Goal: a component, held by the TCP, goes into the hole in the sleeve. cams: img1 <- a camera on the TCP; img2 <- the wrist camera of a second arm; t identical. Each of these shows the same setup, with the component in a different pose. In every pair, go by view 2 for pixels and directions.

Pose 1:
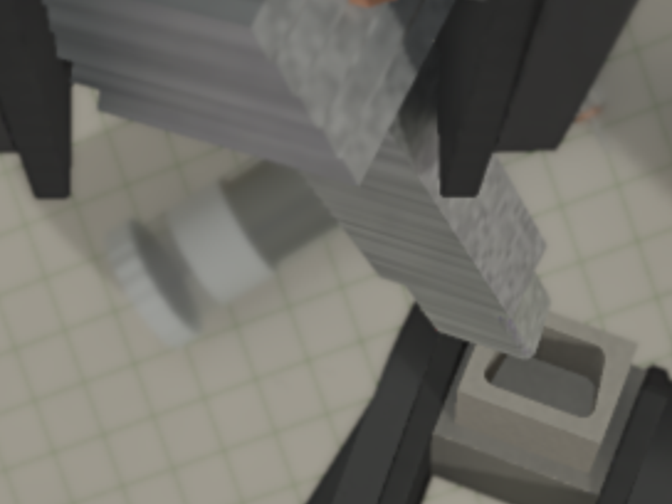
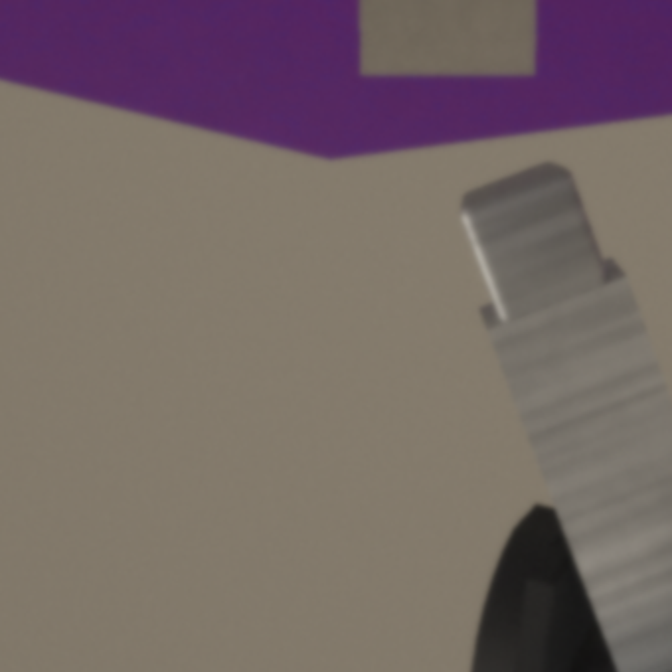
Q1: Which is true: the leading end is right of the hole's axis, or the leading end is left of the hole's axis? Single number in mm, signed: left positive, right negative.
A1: -4.6

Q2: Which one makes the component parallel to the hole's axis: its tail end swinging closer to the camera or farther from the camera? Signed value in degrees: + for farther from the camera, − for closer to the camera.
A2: -1

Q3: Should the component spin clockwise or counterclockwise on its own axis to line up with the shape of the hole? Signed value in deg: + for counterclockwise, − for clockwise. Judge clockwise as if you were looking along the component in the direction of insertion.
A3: +5

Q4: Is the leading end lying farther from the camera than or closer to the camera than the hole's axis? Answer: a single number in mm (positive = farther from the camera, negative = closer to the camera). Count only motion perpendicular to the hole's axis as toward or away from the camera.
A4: -0.2

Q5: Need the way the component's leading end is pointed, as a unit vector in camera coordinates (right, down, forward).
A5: [-0.35, -0.91, -0.21]

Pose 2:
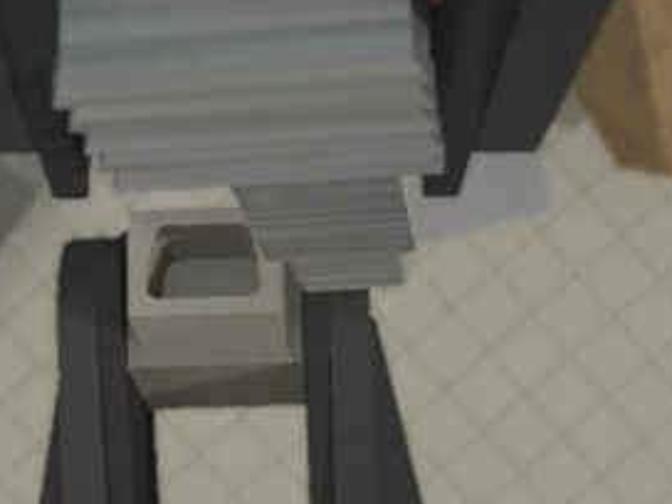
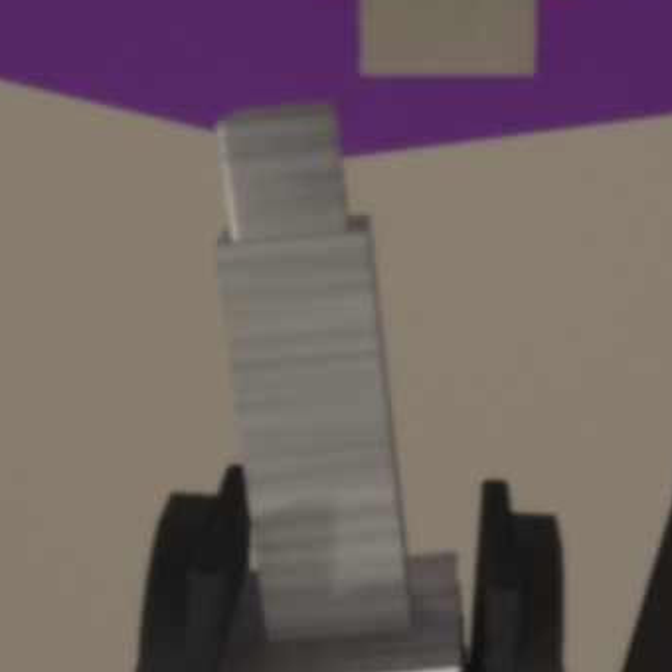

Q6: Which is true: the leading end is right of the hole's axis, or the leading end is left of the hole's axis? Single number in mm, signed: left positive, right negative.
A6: +12.2

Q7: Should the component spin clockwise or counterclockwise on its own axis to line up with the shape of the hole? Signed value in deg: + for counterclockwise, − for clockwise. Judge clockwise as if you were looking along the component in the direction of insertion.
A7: 0

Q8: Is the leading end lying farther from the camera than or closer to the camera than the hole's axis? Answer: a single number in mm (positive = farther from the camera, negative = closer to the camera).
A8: -0.4

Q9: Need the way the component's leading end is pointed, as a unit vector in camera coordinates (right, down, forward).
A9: [-0.10, -0.97, -0.21]

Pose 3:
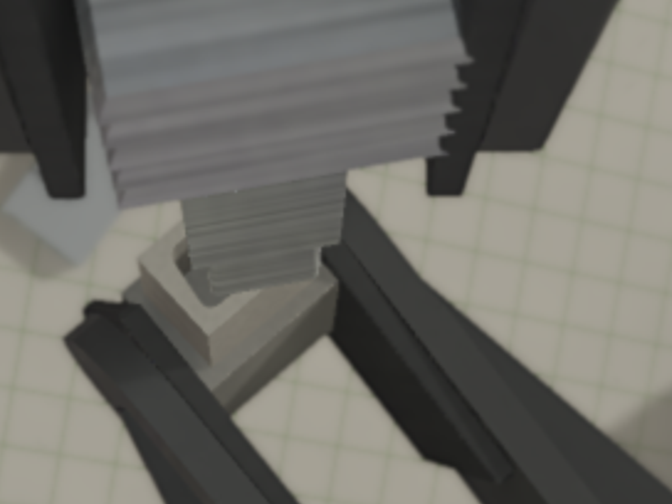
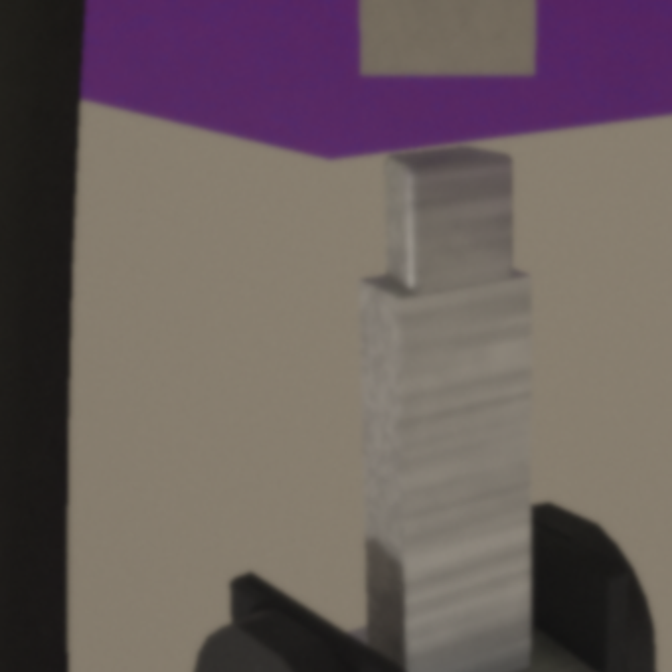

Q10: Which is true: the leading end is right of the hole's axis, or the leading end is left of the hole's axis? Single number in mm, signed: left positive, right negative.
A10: +0.2

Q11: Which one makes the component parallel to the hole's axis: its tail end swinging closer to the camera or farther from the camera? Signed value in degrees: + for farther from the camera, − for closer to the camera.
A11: 0

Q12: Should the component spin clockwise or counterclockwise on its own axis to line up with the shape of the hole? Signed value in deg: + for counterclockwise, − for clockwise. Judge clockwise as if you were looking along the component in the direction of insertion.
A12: +31

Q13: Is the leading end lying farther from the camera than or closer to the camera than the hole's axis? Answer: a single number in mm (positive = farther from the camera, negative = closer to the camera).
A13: -3.7

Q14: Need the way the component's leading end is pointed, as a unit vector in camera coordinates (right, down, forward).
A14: [-0.01, -0.98, -0.21]

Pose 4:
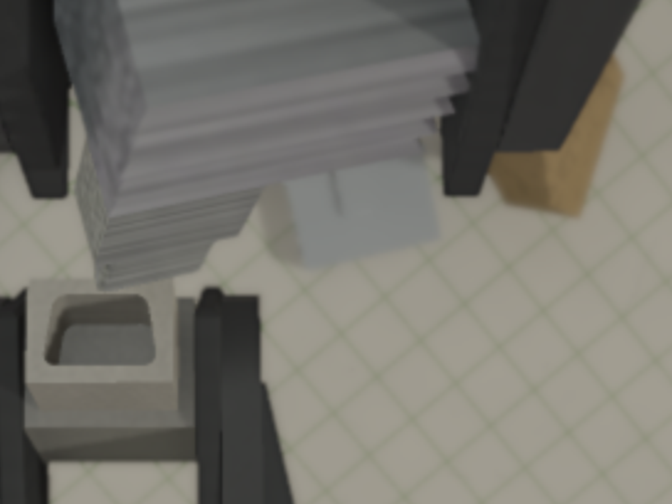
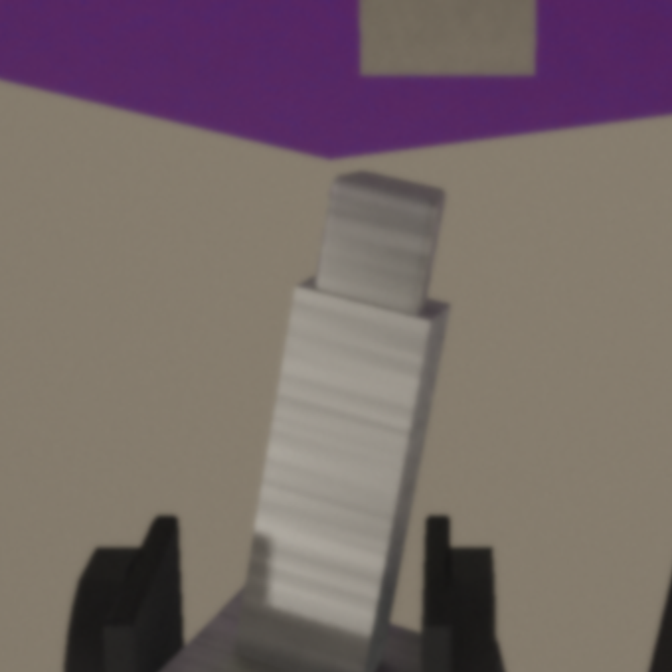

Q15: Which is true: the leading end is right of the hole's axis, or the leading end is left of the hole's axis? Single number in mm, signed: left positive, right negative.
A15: +4.0

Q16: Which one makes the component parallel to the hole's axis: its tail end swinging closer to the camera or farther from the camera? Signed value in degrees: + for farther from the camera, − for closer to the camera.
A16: +1

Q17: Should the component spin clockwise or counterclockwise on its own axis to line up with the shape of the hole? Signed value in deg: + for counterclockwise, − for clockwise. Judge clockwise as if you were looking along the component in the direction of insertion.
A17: -15

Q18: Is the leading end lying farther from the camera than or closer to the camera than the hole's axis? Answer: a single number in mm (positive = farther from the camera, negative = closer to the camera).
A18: +3.8

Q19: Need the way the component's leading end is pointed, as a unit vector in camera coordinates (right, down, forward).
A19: [0.18, -0.96, -0.19]

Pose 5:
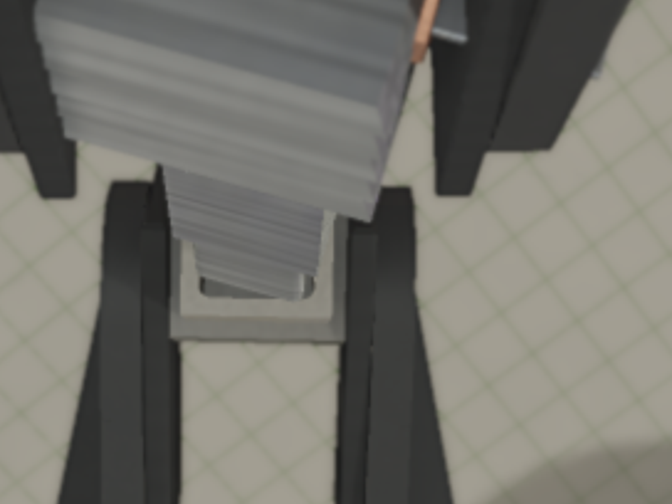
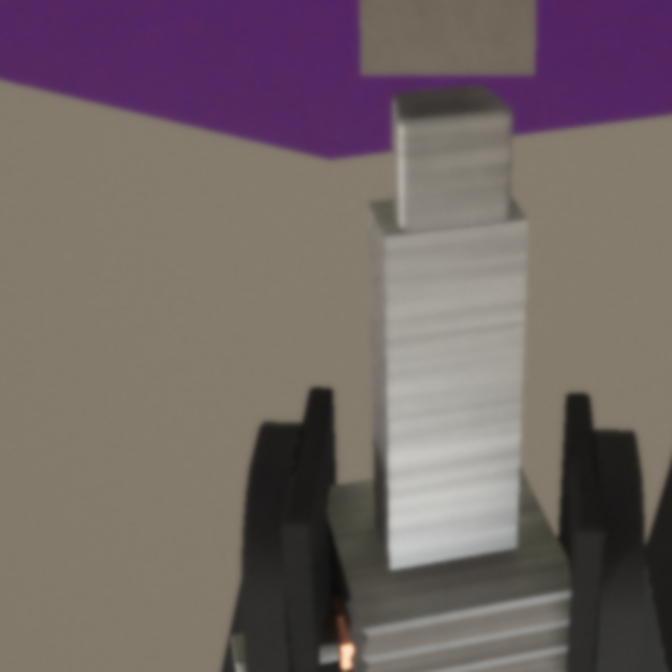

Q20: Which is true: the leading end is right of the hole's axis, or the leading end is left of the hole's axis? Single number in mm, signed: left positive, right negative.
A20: 0.0

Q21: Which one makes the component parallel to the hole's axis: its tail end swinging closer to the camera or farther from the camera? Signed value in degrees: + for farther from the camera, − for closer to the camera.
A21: -14

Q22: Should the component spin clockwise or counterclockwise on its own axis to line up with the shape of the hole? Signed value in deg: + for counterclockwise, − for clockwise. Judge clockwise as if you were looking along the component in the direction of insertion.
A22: +15

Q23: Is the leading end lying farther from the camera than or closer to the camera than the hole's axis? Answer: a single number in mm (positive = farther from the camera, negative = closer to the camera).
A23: -0.1

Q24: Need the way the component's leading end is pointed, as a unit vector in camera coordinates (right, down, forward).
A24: [0.01, -0.90, -0.44]

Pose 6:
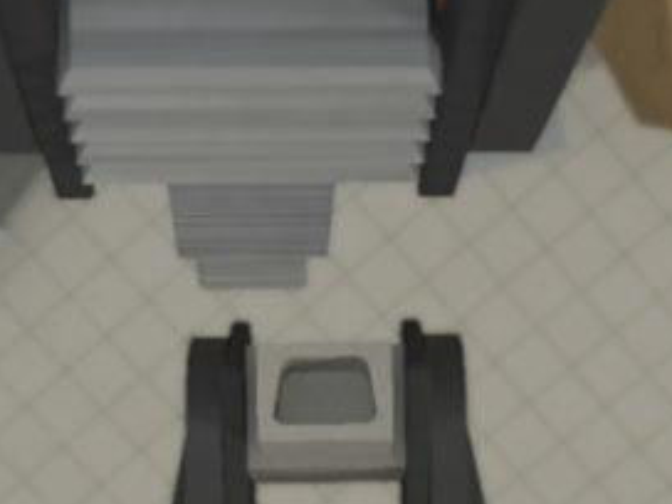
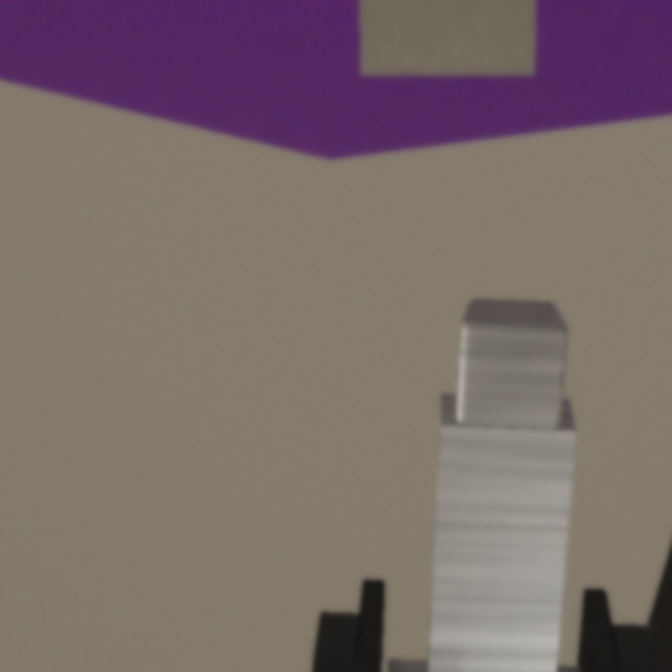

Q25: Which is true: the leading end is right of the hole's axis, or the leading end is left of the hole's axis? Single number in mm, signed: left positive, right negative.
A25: -5.1

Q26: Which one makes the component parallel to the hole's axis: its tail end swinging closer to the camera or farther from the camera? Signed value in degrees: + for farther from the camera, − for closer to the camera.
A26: -6

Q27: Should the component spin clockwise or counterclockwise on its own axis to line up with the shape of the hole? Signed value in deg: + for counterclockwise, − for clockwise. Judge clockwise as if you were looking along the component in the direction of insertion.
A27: 0

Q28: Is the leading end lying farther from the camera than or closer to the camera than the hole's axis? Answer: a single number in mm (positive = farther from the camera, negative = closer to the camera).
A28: +7.6

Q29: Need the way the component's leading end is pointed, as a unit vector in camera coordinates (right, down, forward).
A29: [0.05, -0.95, -0.31]
